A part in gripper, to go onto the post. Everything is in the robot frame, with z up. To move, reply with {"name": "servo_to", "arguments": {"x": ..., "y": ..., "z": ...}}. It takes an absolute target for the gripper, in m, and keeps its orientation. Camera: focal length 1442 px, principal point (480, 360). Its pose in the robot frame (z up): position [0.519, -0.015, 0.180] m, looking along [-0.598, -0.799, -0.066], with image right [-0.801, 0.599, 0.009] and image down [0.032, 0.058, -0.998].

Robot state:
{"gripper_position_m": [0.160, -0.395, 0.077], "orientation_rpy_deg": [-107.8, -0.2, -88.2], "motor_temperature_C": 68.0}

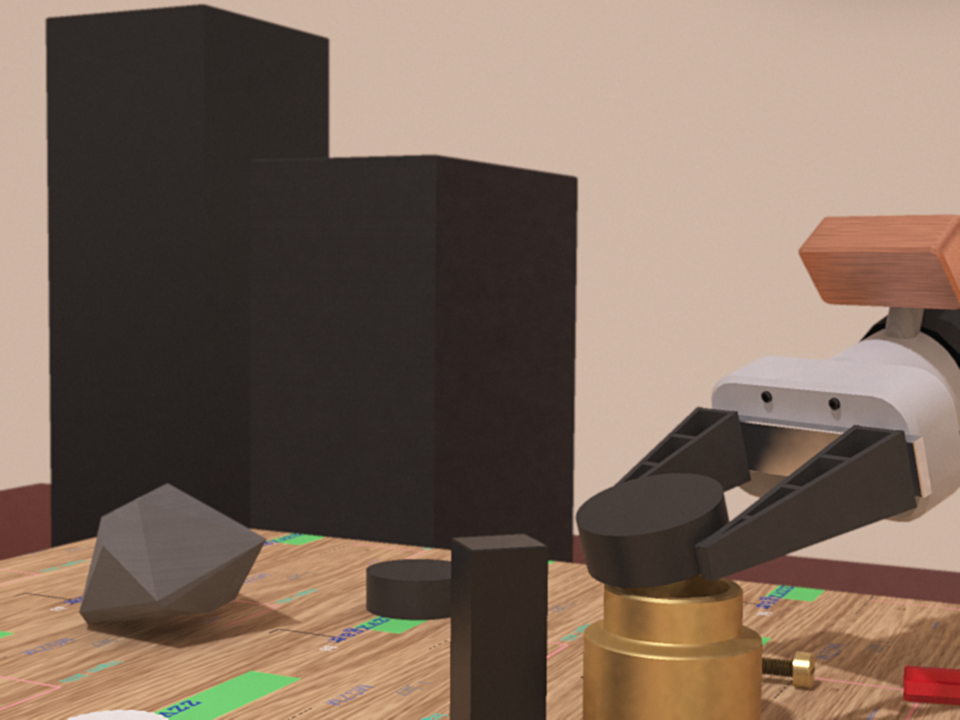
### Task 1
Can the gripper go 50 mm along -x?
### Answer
{"name": "servo_to", "arguments": {"x": 0.110, "y": -0.395, "z": 0.077}}

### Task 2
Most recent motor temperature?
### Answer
68.0 C
